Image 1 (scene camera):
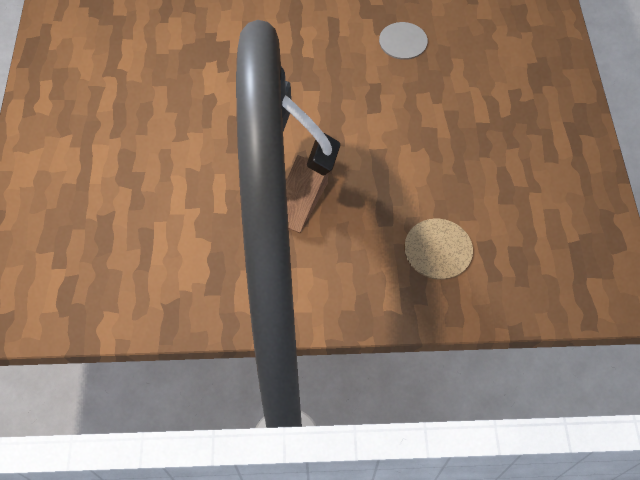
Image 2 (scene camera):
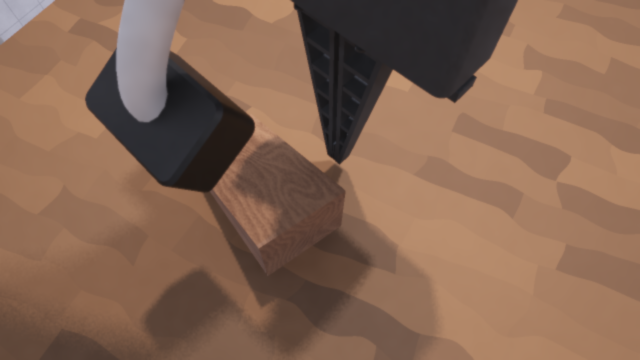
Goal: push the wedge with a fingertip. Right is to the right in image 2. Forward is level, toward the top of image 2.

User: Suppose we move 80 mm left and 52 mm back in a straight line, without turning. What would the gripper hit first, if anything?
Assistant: The wedge
